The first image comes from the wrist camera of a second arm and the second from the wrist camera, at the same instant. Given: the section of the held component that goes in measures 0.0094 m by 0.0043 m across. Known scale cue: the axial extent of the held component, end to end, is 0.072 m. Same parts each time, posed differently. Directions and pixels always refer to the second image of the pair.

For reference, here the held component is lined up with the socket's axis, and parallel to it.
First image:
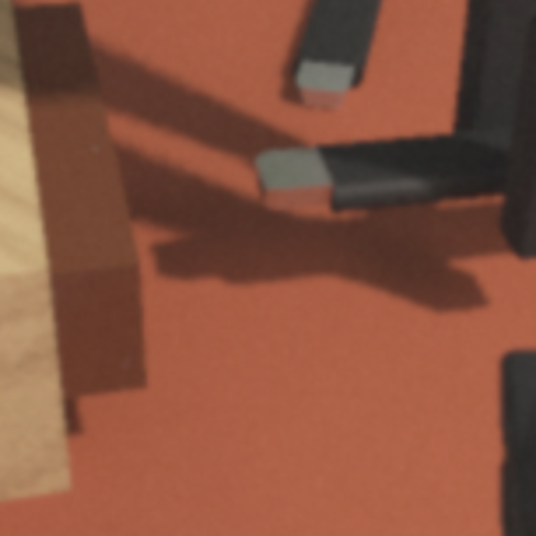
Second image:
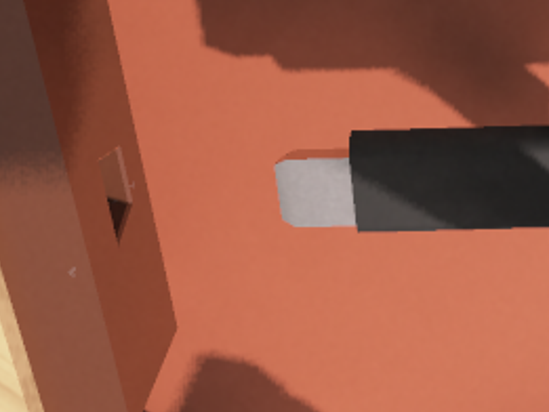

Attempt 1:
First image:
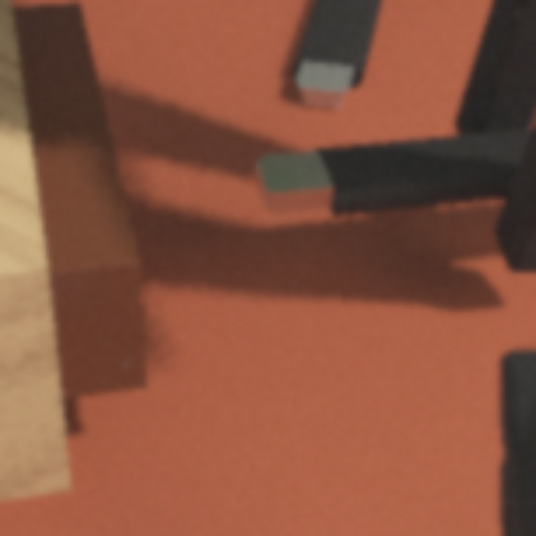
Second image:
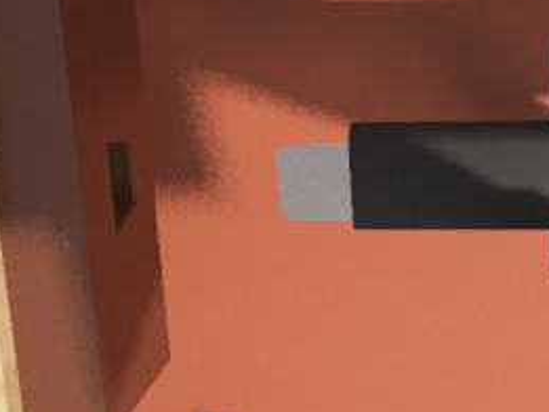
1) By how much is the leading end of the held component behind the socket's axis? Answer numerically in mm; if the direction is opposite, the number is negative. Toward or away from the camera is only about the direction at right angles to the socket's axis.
0
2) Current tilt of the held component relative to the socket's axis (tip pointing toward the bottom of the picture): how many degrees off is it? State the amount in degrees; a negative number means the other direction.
0
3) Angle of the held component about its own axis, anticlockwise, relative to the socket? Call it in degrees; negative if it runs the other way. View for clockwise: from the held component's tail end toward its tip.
0
